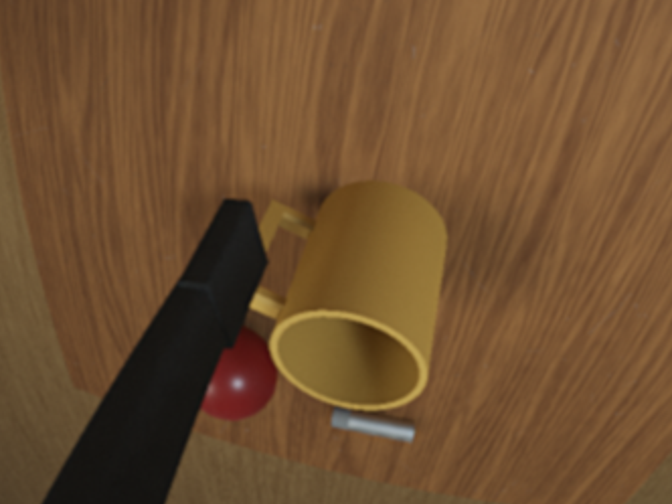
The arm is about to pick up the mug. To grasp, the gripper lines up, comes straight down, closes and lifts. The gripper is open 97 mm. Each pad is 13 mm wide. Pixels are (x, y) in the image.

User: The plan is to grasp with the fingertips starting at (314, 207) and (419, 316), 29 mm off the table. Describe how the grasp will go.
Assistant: It's held firmly, and lifts cleanly.
